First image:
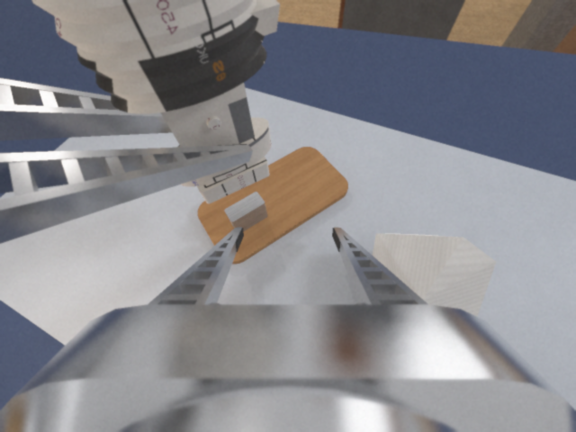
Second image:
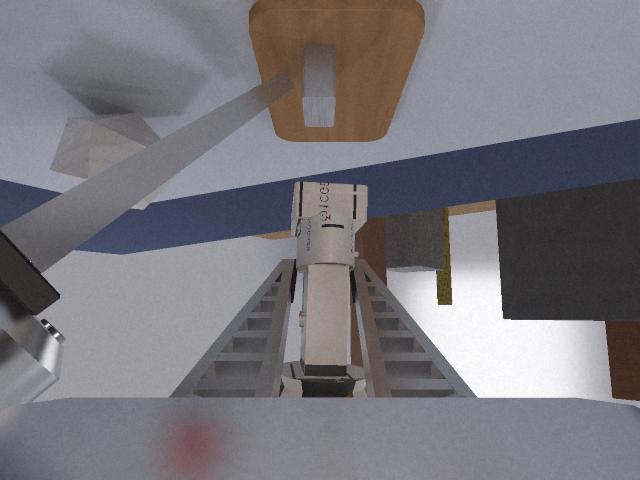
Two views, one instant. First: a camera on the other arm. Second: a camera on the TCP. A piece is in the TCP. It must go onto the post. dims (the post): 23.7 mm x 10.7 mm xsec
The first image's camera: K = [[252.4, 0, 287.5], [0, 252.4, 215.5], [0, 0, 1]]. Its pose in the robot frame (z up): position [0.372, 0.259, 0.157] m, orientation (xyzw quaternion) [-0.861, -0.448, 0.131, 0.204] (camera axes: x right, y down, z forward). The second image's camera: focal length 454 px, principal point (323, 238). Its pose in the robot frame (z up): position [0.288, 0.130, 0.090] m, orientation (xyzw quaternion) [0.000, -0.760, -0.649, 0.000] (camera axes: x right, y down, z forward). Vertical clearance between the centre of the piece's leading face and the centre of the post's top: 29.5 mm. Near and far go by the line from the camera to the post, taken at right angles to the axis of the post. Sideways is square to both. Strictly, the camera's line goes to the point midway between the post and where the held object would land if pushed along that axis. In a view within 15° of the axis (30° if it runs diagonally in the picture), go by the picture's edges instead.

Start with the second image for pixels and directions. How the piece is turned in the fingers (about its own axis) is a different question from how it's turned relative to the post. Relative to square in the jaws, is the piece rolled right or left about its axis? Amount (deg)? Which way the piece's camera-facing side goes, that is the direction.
5° right
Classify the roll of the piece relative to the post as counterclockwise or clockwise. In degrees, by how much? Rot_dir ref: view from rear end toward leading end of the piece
5° clockwise
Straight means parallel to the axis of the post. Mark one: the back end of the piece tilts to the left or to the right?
left
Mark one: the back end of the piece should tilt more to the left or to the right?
right
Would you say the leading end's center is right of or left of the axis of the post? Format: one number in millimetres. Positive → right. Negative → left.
2.3
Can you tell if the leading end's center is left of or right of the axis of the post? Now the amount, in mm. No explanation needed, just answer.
2.3 mm right
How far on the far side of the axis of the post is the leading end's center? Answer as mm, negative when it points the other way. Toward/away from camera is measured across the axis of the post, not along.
0.1
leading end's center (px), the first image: (231, 174)
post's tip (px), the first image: (244, 206)
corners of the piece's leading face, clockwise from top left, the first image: (192, 173), (252, 147), (270, 175), (207, 205)
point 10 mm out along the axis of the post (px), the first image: (241, 197)
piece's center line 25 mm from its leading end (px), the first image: (218, 140)
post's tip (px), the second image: (319, 113)
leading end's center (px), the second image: (326, 197)
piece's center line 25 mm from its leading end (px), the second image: (323, 272)
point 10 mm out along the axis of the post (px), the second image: (319, 140)
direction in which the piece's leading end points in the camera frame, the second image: [0.03, -0.99, 0.16]
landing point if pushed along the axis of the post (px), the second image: (326, 113)
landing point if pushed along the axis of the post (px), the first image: (242, 203)
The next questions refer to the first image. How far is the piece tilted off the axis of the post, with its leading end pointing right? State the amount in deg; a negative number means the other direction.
0
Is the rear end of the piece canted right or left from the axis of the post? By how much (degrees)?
0°
